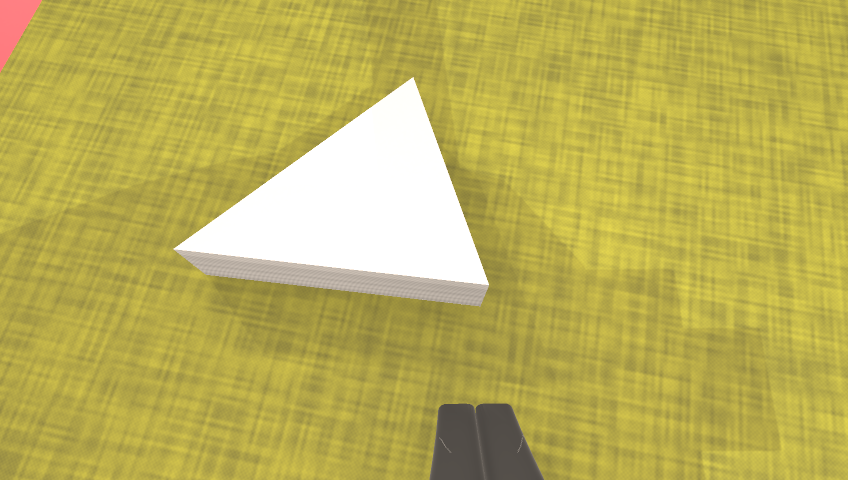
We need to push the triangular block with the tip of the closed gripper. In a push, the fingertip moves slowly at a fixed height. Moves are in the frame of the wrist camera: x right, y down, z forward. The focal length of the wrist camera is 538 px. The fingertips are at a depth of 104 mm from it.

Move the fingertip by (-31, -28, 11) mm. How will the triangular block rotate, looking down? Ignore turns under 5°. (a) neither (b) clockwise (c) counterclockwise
b
